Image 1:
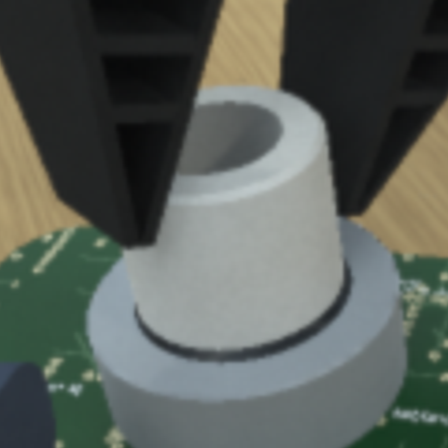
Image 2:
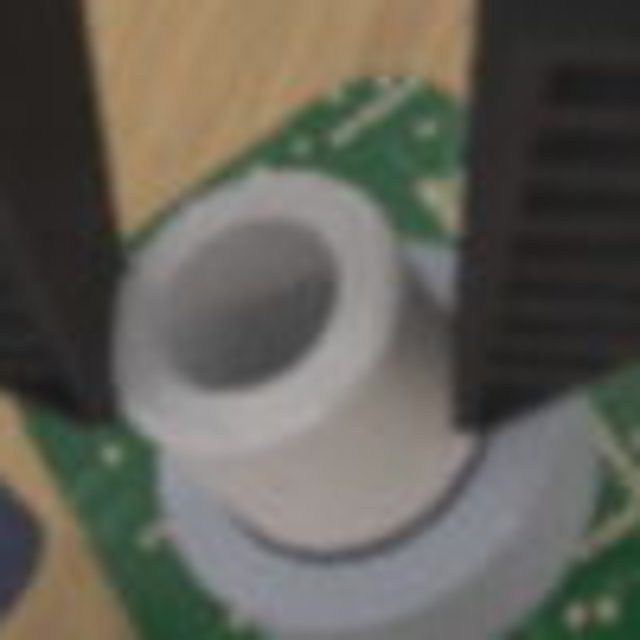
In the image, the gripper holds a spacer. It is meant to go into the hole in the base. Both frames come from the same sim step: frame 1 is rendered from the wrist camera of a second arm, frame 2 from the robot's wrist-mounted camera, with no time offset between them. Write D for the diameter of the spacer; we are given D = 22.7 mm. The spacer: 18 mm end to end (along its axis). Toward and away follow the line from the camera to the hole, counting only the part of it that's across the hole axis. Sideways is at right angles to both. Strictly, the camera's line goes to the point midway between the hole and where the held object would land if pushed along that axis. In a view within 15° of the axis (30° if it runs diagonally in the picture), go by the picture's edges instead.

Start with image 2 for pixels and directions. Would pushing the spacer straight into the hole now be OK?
Yes. It's lined up and straight, so slide it straight in.
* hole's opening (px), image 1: [244, 290]
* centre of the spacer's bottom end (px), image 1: [240, 281]
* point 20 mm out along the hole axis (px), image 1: [213, 134]
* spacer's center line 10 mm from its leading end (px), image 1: [225, 206]
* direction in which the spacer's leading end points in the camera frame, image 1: [0.06, 0.82, 0.57]
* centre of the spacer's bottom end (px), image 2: [344, 415]
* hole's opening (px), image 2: [351, 425]
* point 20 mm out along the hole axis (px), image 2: [244, 304]
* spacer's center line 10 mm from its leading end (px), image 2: [294, 358]
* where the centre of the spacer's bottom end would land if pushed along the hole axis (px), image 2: [350, 422]
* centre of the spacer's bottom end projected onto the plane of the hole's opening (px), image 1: [242, 289]
